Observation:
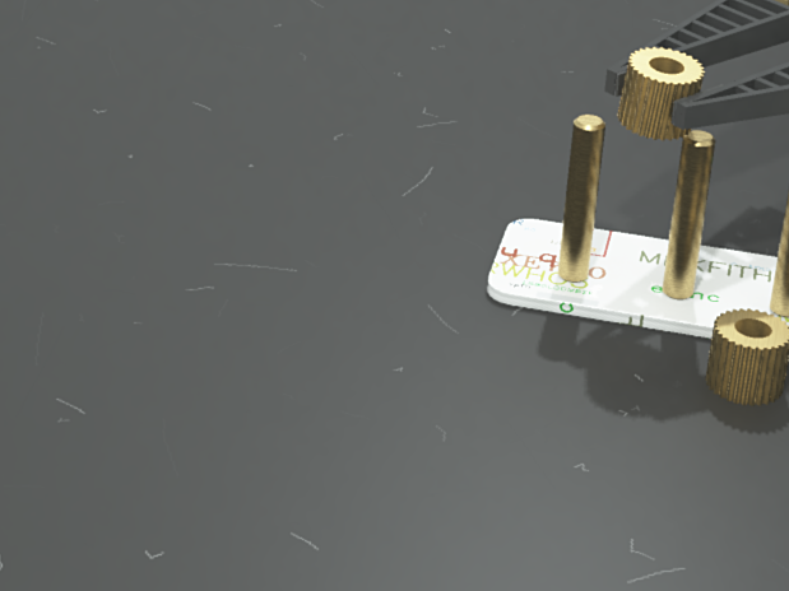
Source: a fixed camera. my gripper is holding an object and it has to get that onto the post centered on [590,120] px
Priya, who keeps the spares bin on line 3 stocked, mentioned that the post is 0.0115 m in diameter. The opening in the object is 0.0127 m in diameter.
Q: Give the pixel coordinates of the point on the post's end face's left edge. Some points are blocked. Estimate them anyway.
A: (577, 118)
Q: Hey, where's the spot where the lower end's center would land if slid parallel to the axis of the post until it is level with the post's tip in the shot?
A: (653, 125)
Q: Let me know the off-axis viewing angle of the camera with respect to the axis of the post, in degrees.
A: 65
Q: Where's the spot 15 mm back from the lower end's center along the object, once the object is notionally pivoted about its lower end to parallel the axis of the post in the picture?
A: (659, 83)
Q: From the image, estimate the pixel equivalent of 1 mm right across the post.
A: 2.8
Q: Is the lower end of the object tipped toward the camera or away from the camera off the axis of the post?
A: away
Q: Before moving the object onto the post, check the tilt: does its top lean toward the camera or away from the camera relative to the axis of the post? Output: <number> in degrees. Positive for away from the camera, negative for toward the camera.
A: -4
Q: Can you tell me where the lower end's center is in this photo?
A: (654, 121)
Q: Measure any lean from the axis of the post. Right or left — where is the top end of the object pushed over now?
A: It is pushed over to the right.
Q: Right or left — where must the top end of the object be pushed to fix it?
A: It must be pushed to the left.
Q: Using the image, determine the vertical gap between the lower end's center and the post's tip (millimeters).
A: 1.5
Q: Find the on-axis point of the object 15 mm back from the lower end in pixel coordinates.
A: (662, 85)
